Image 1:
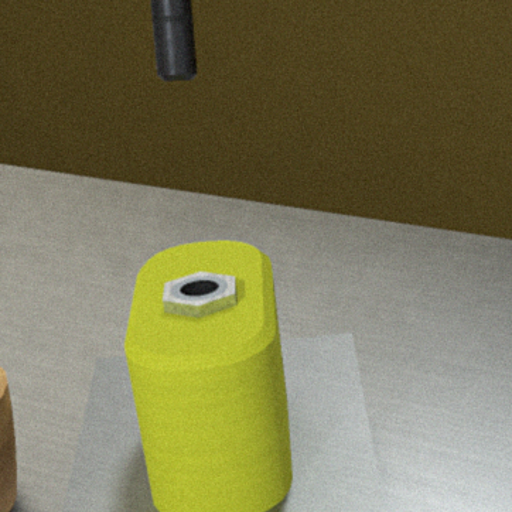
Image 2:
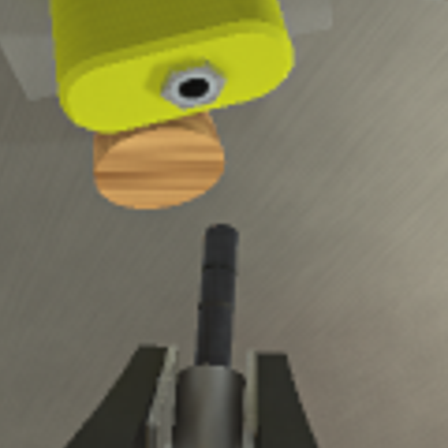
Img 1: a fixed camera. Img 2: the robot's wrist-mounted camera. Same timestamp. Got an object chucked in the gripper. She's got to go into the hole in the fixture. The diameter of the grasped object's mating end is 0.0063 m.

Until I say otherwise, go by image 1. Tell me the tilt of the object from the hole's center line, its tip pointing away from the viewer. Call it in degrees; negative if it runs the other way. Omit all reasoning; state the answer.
-13.3
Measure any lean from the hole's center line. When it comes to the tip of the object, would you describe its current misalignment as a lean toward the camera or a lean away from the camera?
Toward
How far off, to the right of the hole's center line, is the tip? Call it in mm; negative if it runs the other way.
1.5
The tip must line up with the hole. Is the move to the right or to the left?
left
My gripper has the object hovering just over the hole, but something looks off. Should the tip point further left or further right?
Further right.
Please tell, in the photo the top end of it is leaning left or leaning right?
right
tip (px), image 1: (177, 80)
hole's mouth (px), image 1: (199, 288)
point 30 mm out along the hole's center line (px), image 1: (174, 121)
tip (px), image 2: (221, 229)
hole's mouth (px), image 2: (193, 88)
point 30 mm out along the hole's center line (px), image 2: (219, 204)
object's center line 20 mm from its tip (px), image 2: (215, 326)
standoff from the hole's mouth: 36.6 mm
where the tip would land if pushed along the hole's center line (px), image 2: (190, 84)
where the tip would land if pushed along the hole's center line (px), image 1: (207, 286)
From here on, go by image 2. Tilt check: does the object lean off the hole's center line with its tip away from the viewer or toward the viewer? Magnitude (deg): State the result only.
1.9° away
